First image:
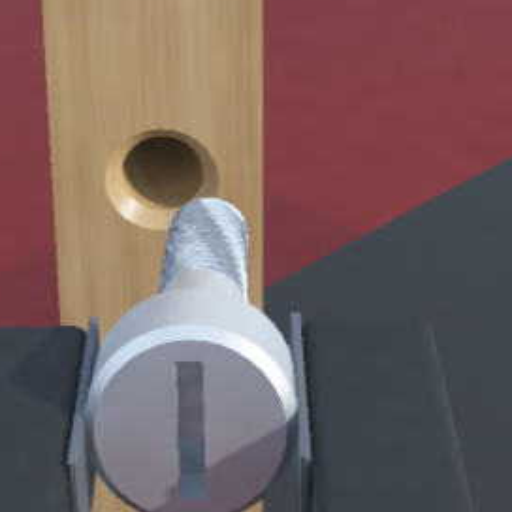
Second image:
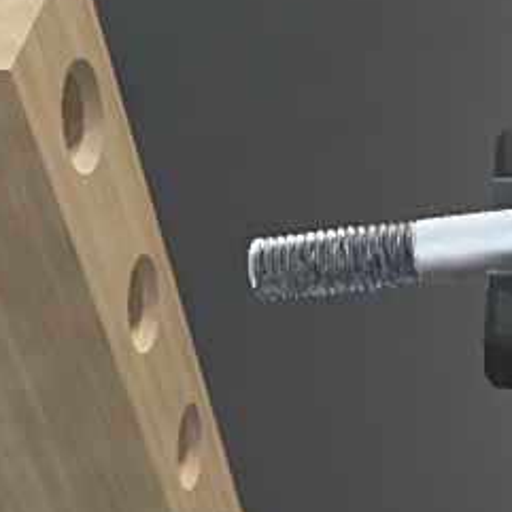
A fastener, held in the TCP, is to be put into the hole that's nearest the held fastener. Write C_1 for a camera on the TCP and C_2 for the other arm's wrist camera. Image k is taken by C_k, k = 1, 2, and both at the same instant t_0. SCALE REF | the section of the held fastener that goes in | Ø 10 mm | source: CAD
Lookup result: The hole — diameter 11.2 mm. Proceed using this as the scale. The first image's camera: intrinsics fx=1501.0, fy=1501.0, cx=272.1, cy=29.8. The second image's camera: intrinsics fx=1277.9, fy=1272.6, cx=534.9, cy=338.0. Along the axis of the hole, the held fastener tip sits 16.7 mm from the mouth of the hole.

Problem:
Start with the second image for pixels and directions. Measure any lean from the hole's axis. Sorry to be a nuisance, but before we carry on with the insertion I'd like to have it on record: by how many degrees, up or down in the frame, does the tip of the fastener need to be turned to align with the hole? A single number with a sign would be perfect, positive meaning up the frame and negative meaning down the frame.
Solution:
+7°
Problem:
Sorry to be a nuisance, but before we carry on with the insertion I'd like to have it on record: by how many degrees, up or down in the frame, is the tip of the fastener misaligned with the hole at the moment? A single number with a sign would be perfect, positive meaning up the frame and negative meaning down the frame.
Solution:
-7°
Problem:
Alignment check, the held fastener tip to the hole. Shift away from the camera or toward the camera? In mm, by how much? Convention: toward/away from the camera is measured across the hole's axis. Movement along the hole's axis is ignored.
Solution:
Toward, 3.7 mm
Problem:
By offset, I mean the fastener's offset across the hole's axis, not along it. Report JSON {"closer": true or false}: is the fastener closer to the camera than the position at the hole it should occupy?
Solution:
{"closer": false}
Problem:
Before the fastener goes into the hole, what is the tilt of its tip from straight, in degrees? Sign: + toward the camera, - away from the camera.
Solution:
-8°
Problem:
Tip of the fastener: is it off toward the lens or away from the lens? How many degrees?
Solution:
Away from the lens, 8°
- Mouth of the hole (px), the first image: (161, 180)
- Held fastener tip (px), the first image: (208, 234)
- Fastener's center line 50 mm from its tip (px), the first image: (192, 412)
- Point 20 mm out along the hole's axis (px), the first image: (154, 256)
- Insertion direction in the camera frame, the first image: [-0.03, -0.37, 0.93]
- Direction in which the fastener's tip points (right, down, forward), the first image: [-0.01, -0.19, 0.98]
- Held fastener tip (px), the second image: (260, 270)
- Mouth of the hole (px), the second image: (144, 303)
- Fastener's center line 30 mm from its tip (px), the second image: (449, 249)
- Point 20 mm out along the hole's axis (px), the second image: (275, 306)
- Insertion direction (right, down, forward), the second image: [-1.00, -0.02, 0.01]
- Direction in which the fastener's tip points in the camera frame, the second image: [-0.98, 0.10, 0.16]
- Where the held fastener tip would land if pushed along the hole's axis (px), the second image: (152, 268)
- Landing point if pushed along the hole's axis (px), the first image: (209, 172)
